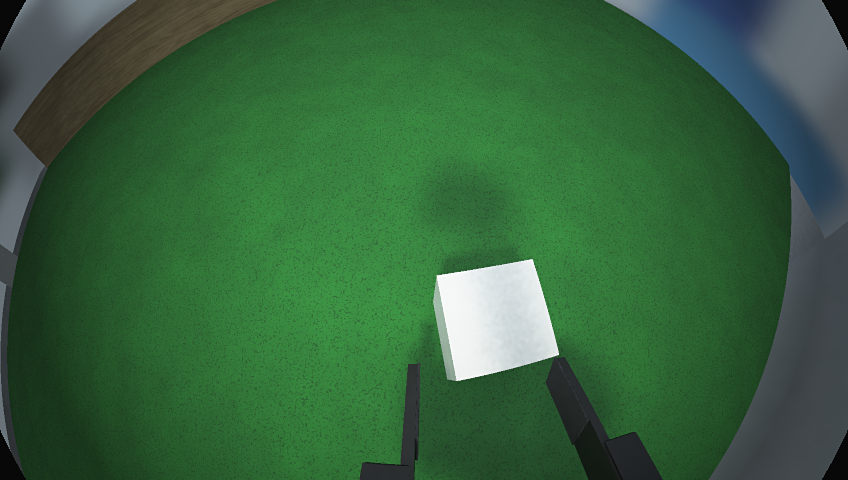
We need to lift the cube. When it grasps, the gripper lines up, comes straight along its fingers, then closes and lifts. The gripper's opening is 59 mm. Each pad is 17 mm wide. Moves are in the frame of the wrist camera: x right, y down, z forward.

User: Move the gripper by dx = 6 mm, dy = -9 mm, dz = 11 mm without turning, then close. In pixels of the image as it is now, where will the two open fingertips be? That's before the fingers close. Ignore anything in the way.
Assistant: [434, 349] and [554, 343]

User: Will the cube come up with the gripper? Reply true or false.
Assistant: true
